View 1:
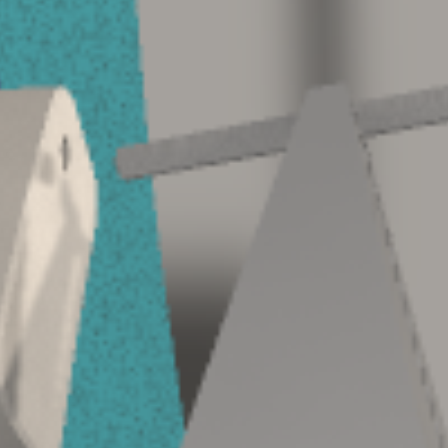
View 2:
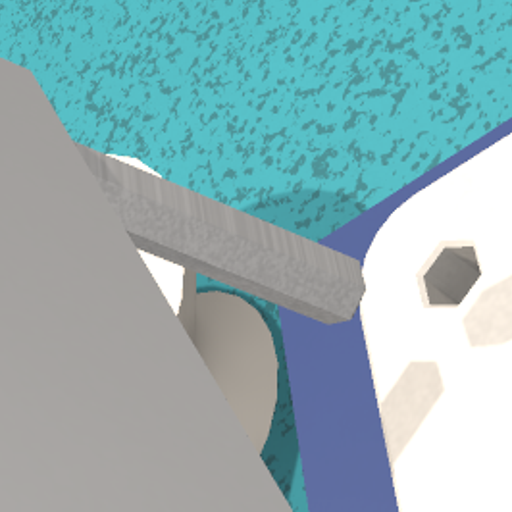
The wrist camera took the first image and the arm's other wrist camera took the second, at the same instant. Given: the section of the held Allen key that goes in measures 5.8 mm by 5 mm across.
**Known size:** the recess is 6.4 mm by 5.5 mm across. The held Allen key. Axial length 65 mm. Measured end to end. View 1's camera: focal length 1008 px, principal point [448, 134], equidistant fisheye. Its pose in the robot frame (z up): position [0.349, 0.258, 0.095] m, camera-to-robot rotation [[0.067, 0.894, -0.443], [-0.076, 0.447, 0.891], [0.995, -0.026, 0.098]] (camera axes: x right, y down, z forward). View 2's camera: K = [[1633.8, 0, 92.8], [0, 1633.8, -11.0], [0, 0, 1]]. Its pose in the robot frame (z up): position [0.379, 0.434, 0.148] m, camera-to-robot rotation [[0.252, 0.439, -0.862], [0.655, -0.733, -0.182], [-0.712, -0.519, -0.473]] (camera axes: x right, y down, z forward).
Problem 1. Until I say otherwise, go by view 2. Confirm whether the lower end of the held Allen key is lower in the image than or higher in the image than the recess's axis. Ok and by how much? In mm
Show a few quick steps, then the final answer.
Tip at [347, 294], recess at [448, 273]
Gap along the axis ≈ 11.1 mm
Pushed straight in, it lands at [430, 350]
Its miss has a component of 73.3 px toward the bottom of the picture
Scale that way ≈ 11.69 px/mm
Offset = 73.3 / 11.69 = 6.3 mm
Answer: 6.3 mm lower
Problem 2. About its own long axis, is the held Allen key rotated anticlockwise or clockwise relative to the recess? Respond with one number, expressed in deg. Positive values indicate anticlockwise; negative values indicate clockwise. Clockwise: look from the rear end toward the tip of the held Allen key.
+3
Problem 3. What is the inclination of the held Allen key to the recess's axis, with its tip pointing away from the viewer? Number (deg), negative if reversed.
-7
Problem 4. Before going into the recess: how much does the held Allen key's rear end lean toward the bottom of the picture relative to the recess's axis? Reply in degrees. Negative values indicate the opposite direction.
+10
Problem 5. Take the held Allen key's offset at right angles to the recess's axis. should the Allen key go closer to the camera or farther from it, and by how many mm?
farther from the camera, 3.3 mm
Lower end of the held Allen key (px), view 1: [120, 164]
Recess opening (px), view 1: [66, 153]
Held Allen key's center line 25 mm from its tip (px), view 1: [266, 137]
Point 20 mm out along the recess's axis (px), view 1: [180, 150]
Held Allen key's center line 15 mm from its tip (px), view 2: [195, 232]
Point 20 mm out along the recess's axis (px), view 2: [297, 165]
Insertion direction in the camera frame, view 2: [0.71, 0.52, 0.47]
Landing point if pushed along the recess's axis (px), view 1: [56, 166]
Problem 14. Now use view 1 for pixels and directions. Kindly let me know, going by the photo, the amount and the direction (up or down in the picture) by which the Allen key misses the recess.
Down, 2.1 mm
